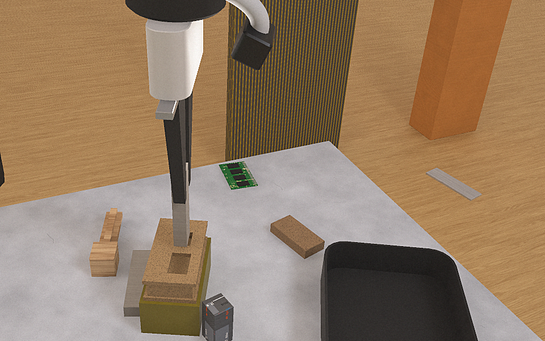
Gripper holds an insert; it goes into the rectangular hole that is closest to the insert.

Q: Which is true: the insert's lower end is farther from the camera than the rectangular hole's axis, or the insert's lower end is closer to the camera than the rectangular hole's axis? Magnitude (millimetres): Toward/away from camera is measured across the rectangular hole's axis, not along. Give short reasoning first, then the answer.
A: Tip at [181, 239], rectangular hole at [185, 238]
Gap along the axis ≈ 3.5 mm
Pushed straight in, it lands at [182, 242]
Its miss has a component of 3.7 px closer to the camera
Scale that way ≈ 0.69 px/mm
Offset = 3.7 / 0.69 = 5.4 mm
=> Closer, 5.4 mm

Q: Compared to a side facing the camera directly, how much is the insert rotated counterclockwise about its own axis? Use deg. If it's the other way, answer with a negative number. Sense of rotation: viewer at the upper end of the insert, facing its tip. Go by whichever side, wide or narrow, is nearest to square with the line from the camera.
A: -10

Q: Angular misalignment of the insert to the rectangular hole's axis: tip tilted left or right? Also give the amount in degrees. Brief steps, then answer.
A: Tip at [181, 239]
30 mm back along its center line: [181, 214]
If it were straight, that would be at [181, 213]
The difference has a component of 0.3 px left
At about 1.13 px/mm, that's 0.3 / 1.13 = 0.3 mm
Its upper end leans asin(0.3 / 30) = 1° that way, so its tip points right
=> Right, 1 deg
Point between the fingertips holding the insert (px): [182, 193]
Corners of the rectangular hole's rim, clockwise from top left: [179, 231], [192, 232], [190, 245], [176, 244]
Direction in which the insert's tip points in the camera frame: [-0.06, 0.82, 0.58]
